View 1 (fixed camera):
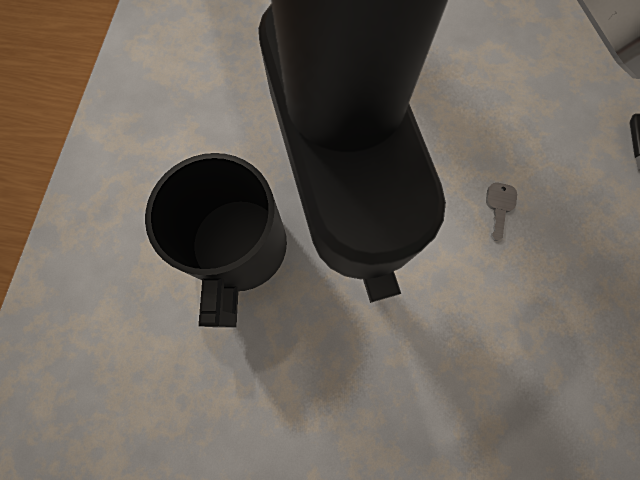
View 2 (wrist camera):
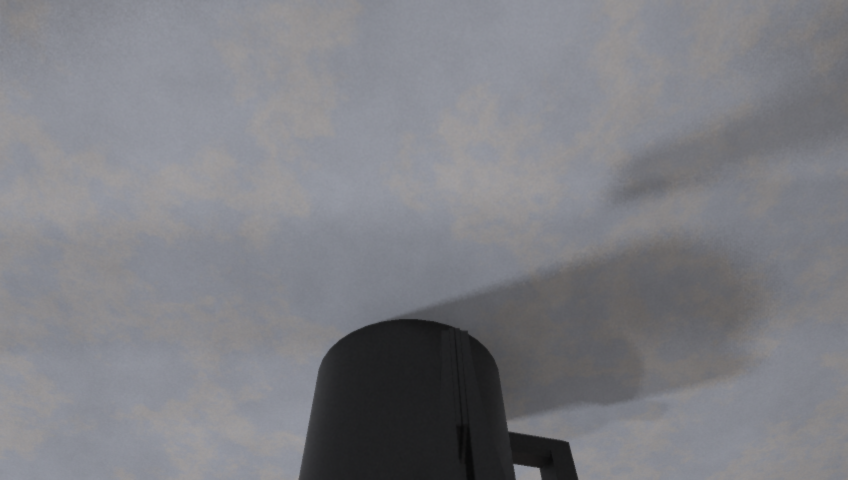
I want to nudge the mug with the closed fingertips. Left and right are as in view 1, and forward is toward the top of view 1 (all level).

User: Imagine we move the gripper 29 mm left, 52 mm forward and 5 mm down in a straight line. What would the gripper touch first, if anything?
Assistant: Nothing
